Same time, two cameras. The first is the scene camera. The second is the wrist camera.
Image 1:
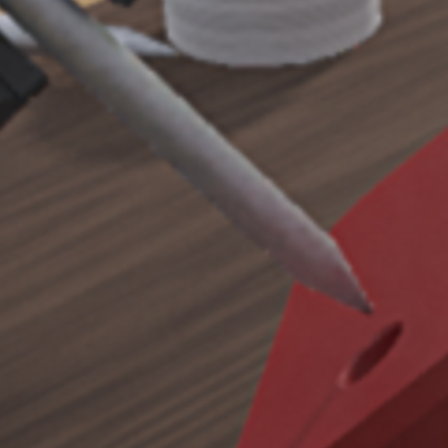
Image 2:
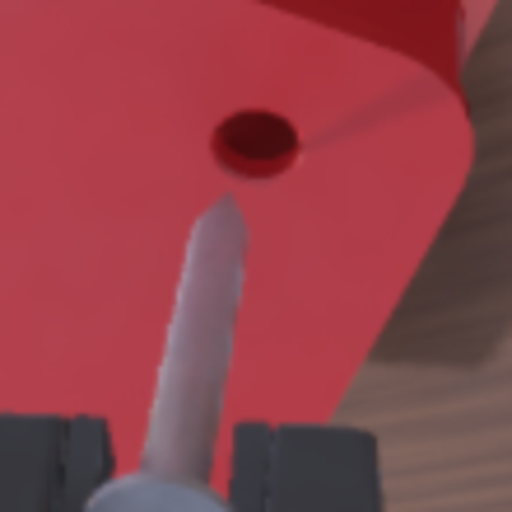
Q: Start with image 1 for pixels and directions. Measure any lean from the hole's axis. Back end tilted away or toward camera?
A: toward
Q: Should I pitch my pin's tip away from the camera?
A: No.
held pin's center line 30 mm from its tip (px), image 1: (106,67)
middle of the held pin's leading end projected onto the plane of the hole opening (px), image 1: (384,325)
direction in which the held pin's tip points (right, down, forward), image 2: [0.10, -0.45, 0.89]
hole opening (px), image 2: (257,147)
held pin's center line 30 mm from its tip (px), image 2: (184,424)
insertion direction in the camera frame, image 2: [0.09, -0.59, 0.80]
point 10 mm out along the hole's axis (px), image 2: (248,229)
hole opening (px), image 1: (370,354)
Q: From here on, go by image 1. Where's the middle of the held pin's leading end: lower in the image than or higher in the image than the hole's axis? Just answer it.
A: higher
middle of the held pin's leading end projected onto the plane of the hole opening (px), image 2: (230,181)
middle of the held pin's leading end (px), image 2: (228,194)
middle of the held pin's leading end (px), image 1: (370,312)
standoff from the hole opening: 1.6 mm
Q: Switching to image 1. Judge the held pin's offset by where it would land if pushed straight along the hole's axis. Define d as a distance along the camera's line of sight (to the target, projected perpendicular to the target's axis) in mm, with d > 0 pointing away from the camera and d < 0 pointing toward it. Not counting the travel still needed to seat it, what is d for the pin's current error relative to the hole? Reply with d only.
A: 3.2
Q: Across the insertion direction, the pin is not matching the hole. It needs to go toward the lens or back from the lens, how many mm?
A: Toward the lens, 3.2 mm.
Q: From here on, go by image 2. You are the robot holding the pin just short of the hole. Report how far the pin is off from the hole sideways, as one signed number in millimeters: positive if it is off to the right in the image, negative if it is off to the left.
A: -1.7 mm
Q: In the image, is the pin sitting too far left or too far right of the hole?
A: Left
